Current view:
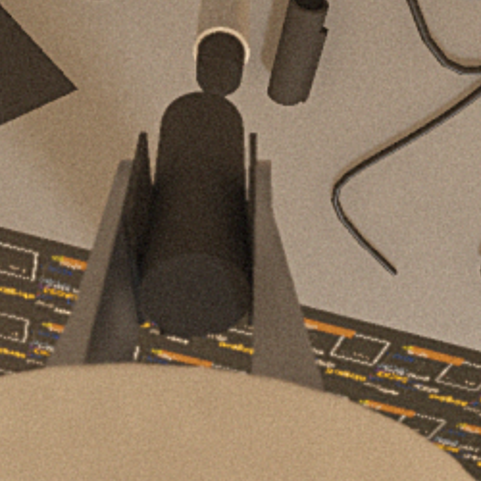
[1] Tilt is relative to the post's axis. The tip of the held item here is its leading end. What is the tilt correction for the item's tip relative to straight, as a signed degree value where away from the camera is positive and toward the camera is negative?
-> -5°

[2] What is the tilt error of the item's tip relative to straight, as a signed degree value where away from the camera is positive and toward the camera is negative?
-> +5°

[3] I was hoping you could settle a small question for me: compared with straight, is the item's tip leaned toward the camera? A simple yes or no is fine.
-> No

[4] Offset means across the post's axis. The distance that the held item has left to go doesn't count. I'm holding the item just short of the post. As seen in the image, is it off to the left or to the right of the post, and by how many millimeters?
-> To the left, 2.4 mm

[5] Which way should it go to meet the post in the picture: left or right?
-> Right

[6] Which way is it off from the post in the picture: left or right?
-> Left

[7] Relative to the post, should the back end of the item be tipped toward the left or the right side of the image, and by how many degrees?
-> Toward the left side, 2 degrees

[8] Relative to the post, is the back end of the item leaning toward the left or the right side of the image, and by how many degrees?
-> Toward the right side, 2 degrees
